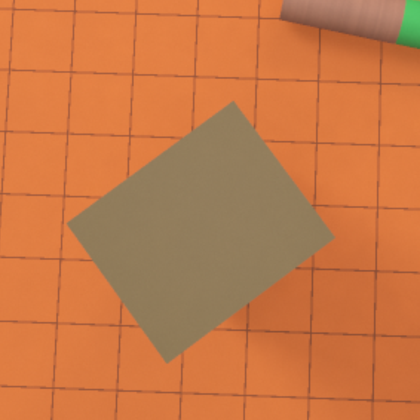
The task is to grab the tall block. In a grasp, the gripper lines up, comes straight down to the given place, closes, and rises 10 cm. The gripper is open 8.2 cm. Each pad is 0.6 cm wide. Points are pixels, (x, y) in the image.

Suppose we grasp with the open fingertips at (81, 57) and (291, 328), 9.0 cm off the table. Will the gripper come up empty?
No
